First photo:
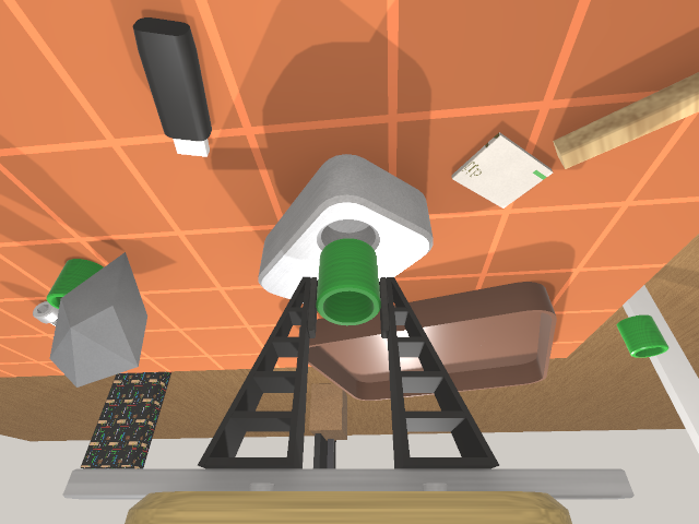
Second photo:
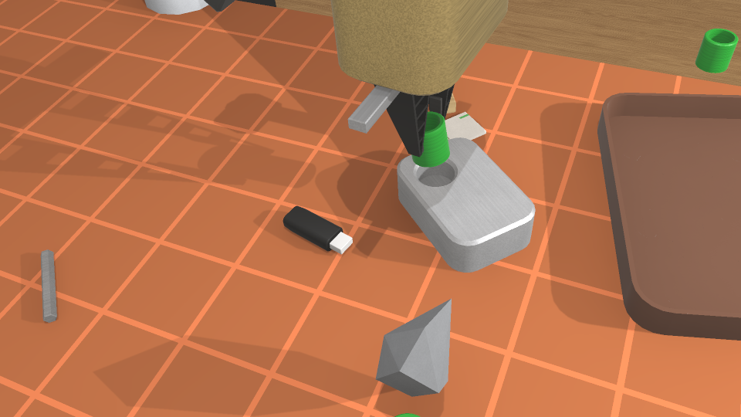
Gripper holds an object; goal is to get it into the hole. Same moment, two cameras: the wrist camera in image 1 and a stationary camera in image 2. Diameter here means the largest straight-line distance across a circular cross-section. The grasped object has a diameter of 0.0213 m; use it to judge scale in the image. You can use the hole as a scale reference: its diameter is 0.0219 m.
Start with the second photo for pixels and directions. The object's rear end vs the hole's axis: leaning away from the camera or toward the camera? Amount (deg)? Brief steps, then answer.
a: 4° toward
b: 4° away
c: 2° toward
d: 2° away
If it were straight, the object would be seen about 48° from end-on
It's seen about 52° from end-on
Its rear end leans 52 - 48 = 4° away from the camera, so its leading end points toward the camera
So: b

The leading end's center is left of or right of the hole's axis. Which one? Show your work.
Leading end at (431, 154), hole at (435, 171)
Gap along the axis ≈ 11.4 mm
Pushed straight in, it lands at (431, 169)
Its miss has a component of 4.5 px left
Scale that way ≈ 1.76 px/mm
Offset = 4.5 / 1.76 = 2.6 mm
So: left

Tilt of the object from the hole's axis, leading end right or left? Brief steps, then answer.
Leading end at (431, 154)
10 mm back along its center line: (428, 140)
If it were straight, that would be at (431, 141)
The difference has a component of 2.6 px left
At about 1.83 px/mm, that's 2.6 / 1.83 = 1.4 mm
Its rear end leans asin(1.4 / 10) = 8° that way, so its leading end points right
So: right

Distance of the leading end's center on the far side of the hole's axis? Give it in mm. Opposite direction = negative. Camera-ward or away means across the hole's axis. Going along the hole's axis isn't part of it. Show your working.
The second photo: leading end at (431, 154), hole at (435, 171)
The first photo: leading end at (348, 259), hole at (348, 241)
Let g be the gap along the axis, d the offset away from the second photo's camera, and s the offset to the right in the second photo
s ≈ -2.5 mm
In the second photo it looks 9.0 mm out along the axis: 0.72 g + 0.69 d = 9.0
In the first photo it looks 7.0 mm out along the axis: 0.77 g - 0.27 d + 0.57 s = 7.0
Solving: g = 11.4 mm, d = 1.2 mm
So: 1.2

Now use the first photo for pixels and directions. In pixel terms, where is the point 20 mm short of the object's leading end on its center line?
(348, 301)

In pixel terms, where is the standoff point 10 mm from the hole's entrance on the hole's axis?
(348, 261)

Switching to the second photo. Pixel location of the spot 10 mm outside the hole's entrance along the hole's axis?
(435, 158)

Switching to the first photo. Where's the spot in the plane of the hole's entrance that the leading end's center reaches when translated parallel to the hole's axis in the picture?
(348, 236)

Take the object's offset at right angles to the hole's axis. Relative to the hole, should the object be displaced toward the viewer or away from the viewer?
Away from the viewer

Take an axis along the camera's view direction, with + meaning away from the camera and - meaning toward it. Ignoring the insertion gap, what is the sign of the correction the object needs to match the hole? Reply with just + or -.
+
